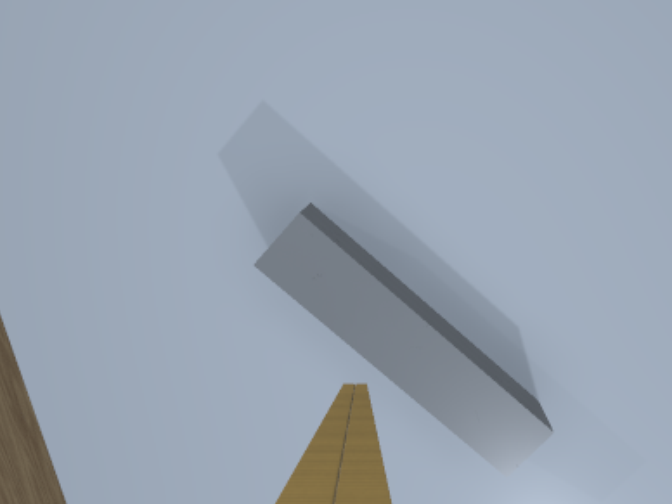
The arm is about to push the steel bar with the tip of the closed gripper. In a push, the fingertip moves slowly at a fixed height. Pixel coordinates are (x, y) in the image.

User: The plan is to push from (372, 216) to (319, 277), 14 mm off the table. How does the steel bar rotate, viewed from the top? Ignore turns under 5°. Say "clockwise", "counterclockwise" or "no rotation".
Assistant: counterclockwise
